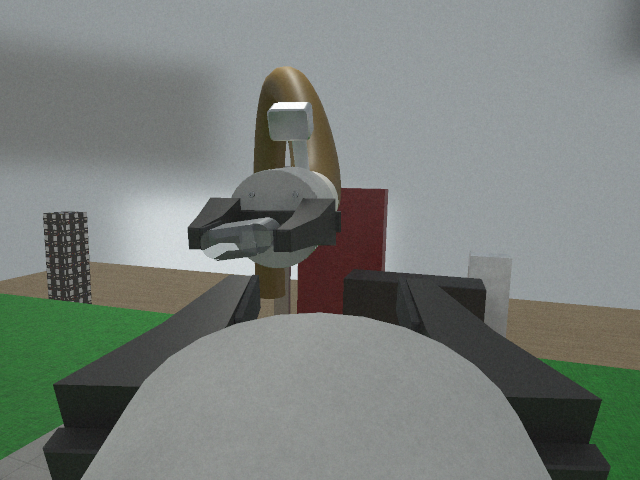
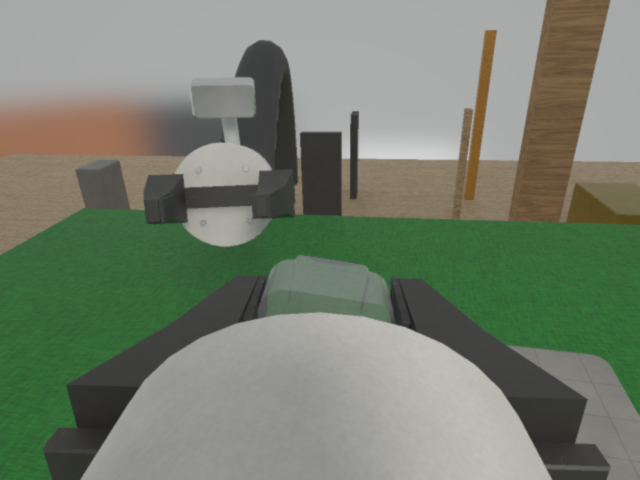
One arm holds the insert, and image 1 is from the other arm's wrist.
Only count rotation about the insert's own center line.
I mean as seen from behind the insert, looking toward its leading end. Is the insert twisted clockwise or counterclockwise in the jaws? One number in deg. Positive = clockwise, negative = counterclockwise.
9

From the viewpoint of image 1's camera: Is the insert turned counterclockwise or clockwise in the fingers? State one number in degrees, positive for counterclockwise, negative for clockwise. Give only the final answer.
9

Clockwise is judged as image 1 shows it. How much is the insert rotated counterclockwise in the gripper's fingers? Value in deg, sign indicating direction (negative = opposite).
9
